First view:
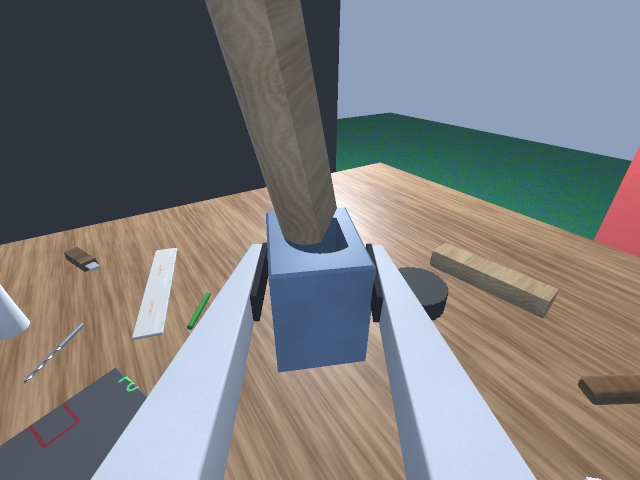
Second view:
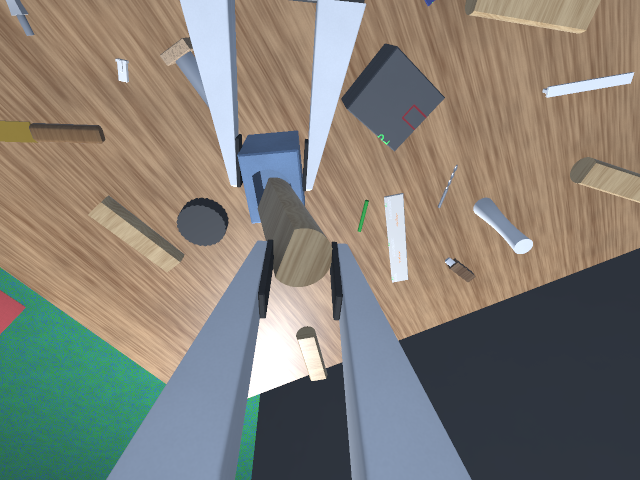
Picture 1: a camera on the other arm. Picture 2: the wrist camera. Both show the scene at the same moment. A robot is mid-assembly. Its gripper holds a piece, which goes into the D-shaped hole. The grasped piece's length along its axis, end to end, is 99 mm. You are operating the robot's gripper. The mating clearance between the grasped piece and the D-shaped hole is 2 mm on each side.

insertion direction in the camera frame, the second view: [-0.06, -0.52, 0.85]
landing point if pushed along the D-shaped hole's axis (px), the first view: x=312, y=230

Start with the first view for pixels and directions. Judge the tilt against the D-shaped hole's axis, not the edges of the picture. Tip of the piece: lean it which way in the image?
Left

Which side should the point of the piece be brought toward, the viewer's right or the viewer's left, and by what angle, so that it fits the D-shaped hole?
The viewer's left, 10°
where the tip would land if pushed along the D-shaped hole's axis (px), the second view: x=274, y=195

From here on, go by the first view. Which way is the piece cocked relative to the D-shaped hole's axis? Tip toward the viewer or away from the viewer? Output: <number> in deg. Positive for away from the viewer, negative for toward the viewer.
+9

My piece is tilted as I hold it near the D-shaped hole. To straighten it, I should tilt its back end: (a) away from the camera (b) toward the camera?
a
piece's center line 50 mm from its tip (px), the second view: x=284, y=220

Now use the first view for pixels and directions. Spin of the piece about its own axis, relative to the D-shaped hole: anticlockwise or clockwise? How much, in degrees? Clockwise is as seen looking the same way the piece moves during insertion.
clockwise, 29 deg

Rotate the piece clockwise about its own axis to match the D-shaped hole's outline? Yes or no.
no
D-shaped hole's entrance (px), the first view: x=320, y=233

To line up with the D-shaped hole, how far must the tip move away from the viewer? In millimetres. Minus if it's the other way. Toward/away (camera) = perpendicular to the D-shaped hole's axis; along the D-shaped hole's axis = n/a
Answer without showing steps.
-2.6
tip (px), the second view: x=273, y=197
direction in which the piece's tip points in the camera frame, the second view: [-0.25, -0.38, 0.89]
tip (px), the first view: x=312, y=223
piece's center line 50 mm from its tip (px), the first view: x=284, y=110
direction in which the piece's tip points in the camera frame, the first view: [0.18, 0.74, 0.64]

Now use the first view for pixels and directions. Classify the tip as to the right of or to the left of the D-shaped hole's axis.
left

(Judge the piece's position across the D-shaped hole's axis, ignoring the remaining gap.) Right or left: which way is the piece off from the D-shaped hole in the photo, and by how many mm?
Left, 3.4 mm
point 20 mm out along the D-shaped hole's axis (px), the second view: x=267, y=203
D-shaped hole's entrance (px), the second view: x=269, y=191
